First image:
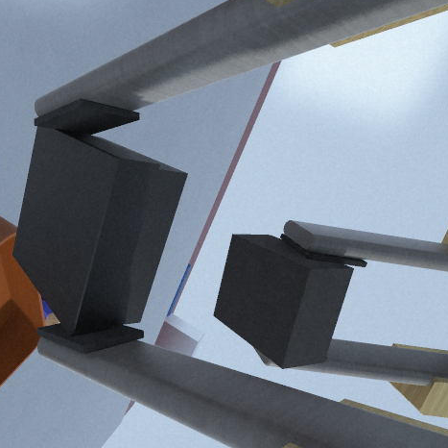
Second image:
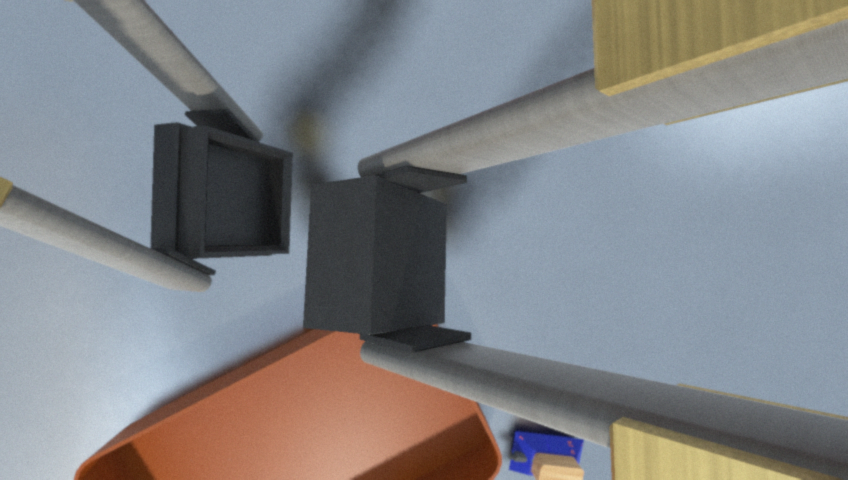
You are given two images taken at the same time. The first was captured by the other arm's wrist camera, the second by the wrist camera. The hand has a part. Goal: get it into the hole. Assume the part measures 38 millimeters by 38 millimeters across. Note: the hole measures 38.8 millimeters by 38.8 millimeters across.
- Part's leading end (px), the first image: (254, 295)
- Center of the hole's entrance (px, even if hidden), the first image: (118, 221)
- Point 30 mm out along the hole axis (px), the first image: (184, 224)
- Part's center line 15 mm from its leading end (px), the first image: (282, 294)
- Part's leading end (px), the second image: (353, 259)
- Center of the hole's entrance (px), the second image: (252, 198)
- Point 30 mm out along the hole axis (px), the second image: (314, 197)
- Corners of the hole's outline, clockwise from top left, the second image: (212, 138), (287, 159), (284, 245), (209, 246)
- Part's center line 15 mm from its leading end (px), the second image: (393, 258)
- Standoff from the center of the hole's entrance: 59.4 mm
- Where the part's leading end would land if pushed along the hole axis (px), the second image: (210, 250)
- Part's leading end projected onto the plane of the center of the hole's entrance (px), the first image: (134, 308)
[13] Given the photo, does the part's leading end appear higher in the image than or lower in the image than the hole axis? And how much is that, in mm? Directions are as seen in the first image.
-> 27.2 mm lower
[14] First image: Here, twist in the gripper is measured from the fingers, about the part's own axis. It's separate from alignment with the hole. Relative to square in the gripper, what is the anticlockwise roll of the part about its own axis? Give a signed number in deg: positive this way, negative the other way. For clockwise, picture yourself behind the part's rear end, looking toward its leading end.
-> -5
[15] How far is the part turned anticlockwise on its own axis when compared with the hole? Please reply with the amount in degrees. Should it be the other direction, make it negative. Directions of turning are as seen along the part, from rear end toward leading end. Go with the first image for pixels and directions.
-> -6
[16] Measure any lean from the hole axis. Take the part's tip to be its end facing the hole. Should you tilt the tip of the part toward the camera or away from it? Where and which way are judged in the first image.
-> toward
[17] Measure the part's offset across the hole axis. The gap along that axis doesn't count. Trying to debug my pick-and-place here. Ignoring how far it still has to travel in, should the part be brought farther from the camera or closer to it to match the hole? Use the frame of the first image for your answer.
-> Farther
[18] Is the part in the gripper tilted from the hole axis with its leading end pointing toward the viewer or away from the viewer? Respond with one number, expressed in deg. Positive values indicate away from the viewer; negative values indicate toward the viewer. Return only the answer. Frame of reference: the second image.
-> +9
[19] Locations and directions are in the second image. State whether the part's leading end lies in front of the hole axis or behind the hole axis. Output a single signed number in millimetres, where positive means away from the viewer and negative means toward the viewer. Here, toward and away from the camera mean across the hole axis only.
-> -19.3
